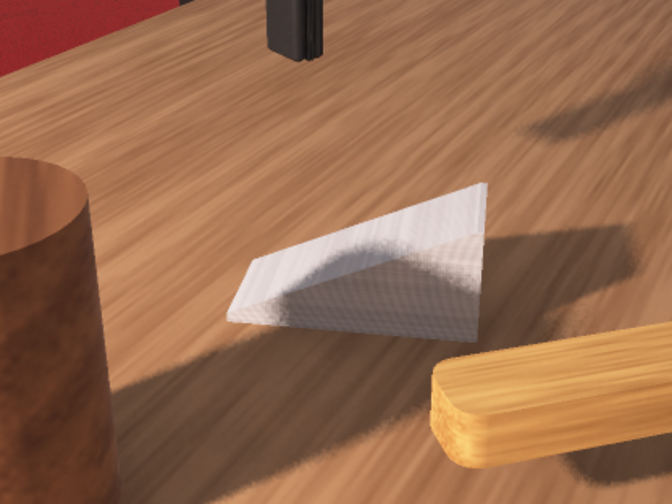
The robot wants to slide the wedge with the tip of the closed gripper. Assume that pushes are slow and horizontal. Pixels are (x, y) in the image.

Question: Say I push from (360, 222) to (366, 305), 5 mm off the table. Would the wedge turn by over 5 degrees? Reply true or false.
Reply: true
